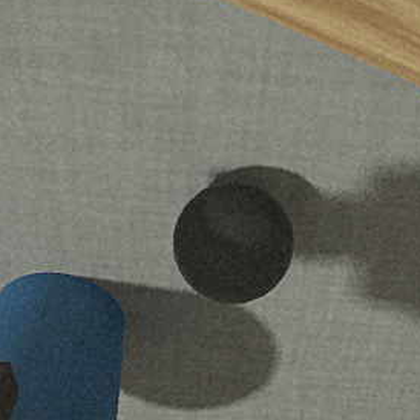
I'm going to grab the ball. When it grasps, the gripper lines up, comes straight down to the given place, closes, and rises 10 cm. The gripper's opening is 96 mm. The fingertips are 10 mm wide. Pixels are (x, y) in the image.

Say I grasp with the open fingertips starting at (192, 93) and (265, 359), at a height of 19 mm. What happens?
It's held firmly, and lifts cleanly.
